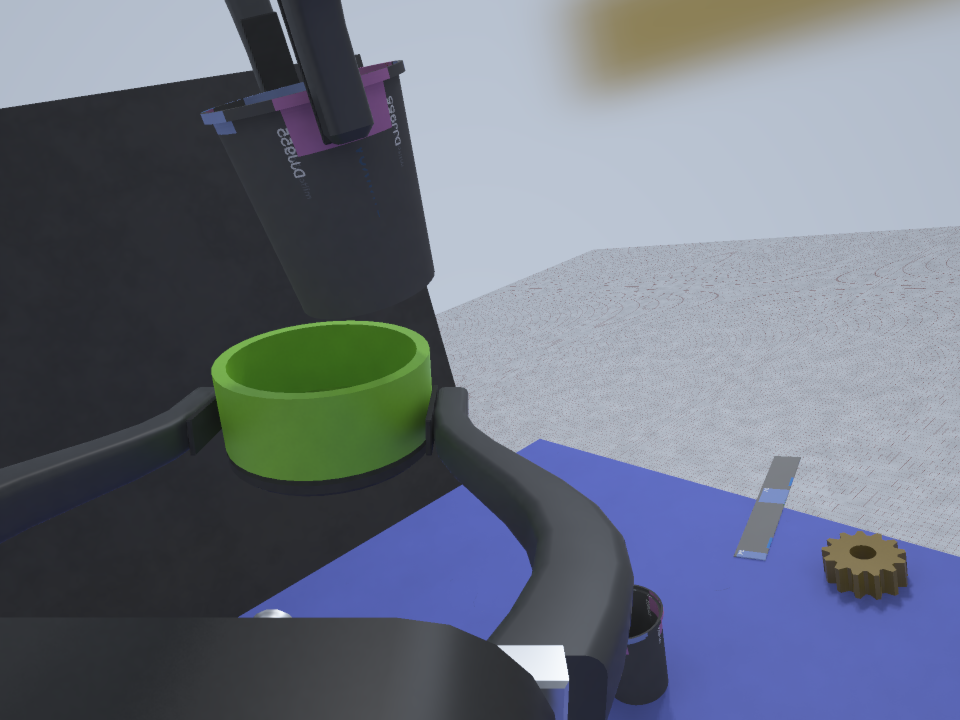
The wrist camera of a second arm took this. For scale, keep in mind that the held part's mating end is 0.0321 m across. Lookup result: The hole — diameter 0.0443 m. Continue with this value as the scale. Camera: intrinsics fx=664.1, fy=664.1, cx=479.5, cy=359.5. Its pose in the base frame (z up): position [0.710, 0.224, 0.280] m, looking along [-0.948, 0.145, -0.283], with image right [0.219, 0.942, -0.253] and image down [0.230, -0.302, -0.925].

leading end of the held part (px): (369, 288)
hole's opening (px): (323, 354)
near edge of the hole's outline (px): (323, 391)
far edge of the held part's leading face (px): (364, 268)
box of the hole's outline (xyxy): [225, 324, 416, 392]
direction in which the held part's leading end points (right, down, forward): [0.22, 0.86, 0.46]
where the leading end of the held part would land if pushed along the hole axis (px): (374, 345)
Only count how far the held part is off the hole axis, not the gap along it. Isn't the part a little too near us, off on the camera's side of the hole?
No
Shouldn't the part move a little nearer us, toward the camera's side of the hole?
Yes
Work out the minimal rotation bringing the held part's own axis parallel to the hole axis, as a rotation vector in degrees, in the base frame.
[-12, -3, 2]
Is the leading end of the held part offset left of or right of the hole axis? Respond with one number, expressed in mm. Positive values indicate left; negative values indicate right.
-12.2
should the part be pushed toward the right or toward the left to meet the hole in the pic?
toward the left
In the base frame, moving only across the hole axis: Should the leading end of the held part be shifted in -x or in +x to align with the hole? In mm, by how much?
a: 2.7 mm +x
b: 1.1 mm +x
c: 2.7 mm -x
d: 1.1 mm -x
a
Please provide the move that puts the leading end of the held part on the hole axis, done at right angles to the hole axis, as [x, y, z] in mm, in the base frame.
[2.7, -12.1, 2.1]
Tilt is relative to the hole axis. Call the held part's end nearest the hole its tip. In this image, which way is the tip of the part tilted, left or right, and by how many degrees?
Right, 12.3 degrees
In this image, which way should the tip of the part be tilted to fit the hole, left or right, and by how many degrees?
Left, 12.3 degrees
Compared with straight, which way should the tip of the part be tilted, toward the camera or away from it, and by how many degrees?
Toward the camera, 3.6°
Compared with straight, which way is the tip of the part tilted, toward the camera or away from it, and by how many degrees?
Away from the camera, 3.6°
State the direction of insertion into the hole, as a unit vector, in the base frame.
[-0.13, -0.20, -0.97]
